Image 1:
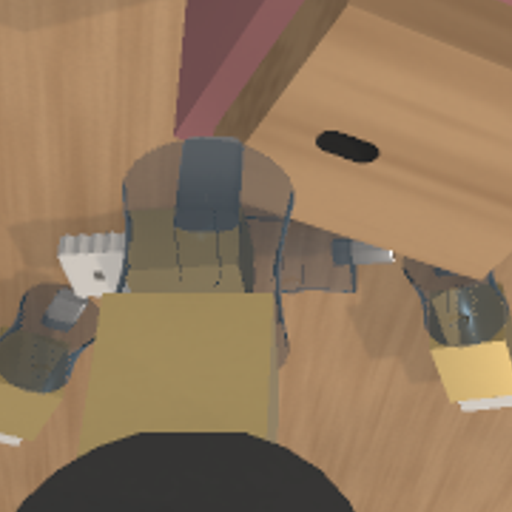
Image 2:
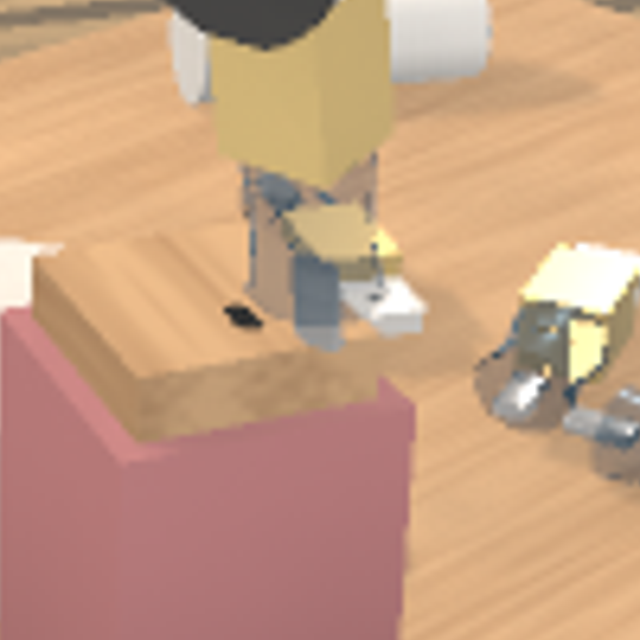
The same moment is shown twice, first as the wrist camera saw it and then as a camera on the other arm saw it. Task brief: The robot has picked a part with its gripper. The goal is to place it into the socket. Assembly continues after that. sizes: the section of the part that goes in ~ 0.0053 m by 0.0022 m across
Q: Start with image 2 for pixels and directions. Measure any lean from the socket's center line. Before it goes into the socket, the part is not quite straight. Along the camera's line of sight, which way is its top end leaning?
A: Toward the camera
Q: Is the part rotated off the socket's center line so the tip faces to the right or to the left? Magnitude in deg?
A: Right, 6 degrees
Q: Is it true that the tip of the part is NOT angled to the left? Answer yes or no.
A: yes
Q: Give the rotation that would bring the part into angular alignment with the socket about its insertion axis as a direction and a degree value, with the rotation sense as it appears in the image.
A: clockwise 28 deg
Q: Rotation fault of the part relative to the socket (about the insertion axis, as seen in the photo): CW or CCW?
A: CCW
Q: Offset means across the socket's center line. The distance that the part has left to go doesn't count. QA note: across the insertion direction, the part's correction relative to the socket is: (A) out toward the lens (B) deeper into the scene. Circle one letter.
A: B
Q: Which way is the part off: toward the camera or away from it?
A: Toward the camera, 8.8 mm.
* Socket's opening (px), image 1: (347, 147)
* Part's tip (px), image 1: (213, 146)
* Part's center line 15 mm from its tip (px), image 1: (201, 271)
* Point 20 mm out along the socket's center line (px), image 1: (345, 340)
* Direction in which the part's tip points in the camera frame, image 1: [0.00, -0.76, 0.66]
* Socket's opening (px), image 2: (243, 317)
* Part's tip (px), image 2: (320, 341)
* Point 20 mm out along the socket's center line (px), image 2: (251, 138)
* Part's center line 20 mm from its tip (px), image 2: (308, 169)
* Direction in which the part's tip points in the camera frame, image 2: [0.11, 0.84, 0.52]
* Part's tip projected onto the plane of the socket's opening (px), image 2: (319, 362)
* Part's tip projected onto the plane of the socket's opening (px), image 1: (214, 124)
